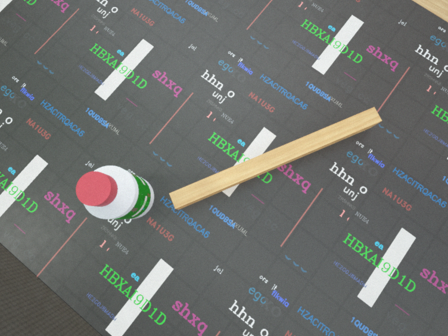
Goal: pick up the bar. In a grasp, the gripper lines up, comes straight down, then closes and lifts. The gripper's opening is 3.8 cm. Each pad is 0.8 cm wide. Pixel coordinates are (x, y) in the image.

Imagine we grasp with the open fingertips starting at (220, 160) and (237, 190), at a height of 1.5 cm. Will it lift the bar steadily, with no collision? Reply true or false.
true
